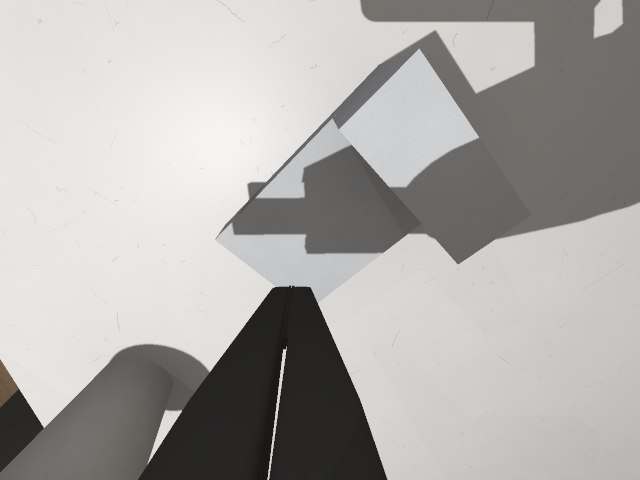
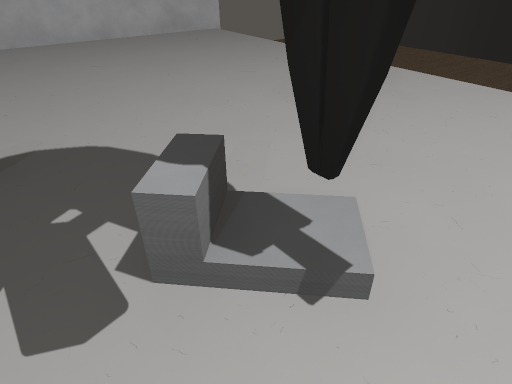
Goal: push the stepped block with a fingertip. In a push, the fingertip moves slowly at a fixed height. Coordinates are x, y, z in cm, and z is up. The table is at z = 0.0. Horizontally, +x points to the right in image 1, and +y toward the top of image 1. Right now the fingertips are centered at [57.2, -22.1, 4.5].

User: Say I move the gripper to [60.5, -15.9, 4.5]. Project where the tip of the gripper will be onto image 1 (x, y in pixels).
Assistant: [409, 99]

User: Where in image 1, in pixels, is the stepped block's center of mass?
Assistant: [362, 192]

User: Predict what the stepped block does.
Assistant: It slides, and turns clockwise by about 10° (seen from above).
